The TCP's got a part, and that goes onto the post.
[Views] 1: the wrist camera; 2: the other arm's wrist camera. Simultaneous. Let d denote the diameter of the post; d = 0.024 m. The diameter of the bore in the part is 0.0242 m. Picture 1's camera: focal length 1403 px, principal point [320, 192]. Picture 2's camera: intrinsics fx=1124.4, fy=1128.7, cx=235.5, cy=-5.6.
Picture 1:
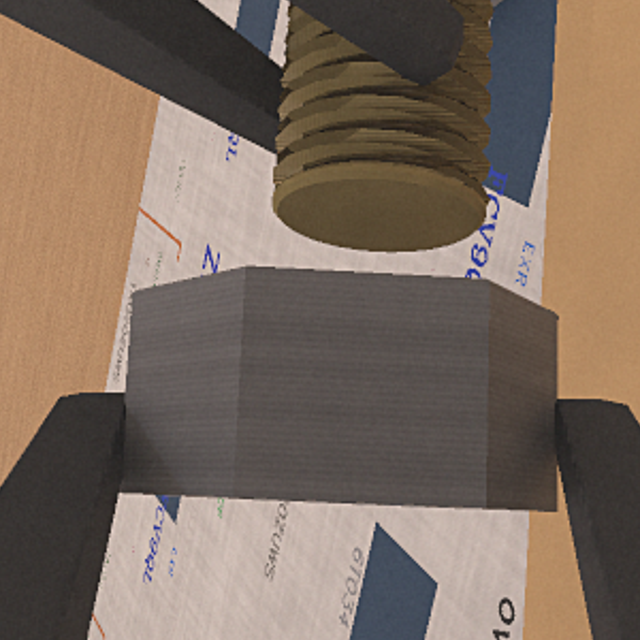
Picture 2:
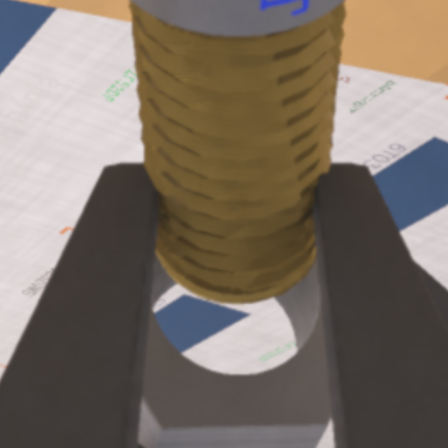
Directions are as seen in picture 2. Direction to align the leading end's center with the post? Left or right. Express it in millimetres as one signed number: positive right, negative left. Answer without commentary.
0.2
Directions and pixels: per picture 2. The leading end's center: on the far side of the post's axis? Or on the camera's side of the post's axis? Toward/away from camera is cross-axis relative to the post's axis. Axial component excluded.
camera's side
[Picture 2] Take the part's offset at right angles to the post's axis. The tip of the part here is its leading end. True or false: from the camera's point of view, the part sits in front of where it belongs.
True
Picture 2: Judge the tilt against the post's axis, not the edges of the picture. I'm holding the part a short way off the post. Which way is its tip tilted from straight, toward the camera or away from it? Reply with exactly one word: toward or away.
toward
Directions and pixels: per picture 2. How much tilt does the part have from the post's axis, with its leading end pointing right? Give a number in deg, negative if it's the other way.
7
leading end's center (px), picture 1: [347, 301]
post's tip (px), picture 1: [378, 217]
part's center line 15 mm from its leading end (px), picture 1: [342, 448]
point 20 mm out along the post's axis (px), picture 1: [367, 400]
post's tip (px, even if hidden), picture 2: [237, 231]
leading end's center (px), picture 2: [235, 289]
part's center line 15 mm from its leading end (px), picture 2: [223, 332]
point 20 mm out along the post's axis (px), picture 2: [237, 307]
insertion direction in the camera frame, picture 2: [0.00, -0.71, -0.70]
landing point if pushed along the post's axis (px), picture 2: [235, 250]
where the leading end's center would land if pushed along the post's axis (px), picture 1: [353, 211]
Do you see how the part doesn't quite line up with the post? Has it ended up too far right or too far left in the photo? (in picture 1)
It's ended up too far left.
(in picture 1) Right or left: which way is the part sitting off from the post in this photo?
left
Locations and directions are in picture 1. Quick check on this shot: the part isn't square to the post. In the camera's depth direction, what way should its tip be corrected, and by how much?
Away from the camera, 9°
